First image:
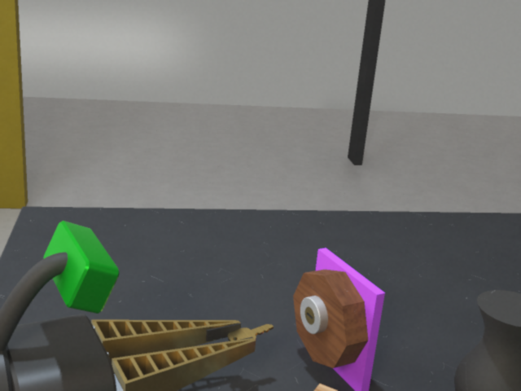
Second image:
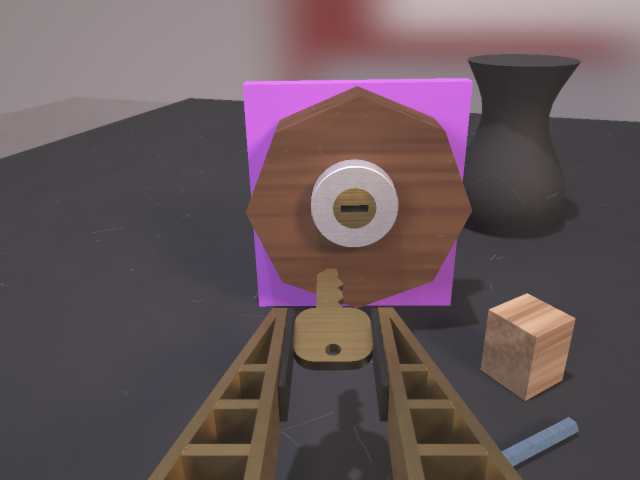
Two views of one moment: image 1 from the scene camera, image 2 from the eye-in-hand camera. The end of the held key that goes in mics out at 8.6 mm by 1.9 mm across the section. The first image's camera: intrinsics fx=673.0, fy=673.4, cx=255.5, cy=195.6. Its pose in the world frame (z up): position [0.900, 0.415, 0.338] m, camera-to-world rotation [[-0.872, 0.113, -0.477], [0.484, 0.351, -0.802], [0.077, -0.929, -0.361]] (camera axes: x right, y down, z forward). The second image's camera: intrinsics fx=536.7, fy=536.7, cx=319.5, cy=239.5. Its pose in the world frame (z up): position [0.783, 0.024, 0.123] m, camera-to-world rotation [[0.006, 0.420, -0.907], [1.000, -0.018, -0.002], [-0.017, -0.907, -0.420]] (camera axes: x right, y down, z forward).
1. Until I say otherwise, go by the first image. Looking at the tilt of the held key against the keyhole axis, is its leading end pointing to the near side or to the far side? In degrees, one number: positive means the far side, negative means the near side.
-4.7
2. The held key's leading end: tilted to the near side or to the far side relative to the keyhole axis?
near side
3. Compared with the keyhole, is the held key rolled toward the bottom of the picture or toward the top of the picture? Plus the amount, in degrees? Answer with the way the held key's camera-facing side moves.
0.0°
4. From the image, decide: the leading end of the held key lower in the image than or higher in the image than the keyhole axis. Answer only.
lower
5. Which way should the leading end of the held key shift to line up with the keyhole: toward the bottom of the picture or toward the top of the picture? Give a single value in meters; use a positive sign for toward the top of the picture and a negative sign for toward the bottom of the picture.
0.0020
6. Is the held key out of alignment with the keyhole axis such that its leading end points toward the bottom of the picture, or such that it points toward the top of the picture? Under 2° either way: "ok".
up
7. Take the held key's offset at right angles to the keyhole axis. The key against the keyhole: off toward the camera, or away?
away
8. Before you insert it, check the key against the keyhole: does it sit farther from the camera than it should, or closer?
Farther
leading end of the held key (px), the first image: (272, 326)
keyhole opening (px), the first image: (309, 315)
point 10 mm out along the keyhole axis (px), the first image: (299, 318)
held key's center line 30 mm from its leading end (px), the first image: (239, 338)
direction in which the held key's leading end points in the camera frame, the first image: [0.88, -0.24, 0.41]
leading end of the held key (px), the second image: (331, 271)
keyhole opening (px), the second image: (354, 208)
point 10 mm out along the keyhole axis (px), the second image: (355, 220)
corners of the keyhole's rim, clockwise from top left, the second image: (341, 205), (368, 205), (368, 211), (341, 212)
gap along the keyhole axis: 0.0289 m
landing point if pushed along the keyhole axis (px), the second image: (331, 231)
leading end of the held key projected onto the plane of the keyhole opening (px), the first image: (303, 319)
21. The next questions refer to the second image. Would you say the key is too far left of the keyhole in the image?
Yes
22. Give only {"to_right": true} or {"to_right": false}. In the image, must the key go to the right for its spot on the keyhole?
{"to_right": true}
